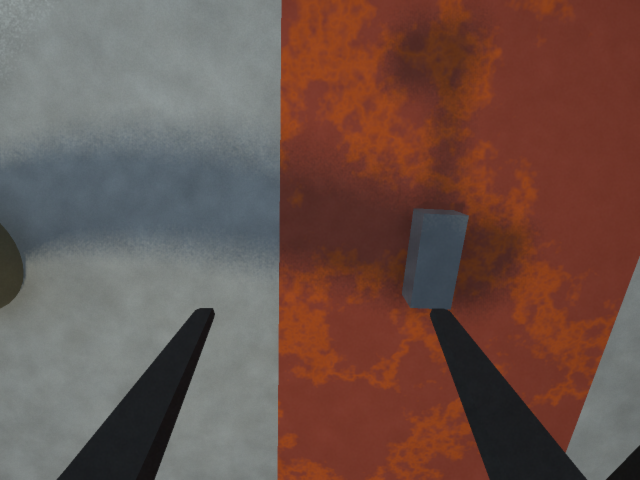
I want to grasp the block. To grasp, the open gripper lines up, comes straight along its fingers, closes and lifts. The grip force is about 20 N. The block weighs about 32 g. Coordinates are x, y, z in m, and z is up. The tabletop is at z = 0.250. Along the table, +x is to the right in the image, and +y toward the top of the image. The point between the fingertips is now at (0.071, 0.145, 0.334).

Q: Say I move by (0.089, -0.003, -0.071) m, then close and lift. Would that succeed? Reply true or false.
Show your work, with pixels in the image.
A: Open fingertips: (388, 260) and (525, 260)
Their height above the table: 0.013 m
Way in: clear.
The fingers overlap it by 0.008 m from their tips.
Width at the pads: 0.026 m
Once gripped, the pads press on it head-on.
Weight: about 32 g
Center of mass: (432, 258)
The pads can hold that.
Answer: true
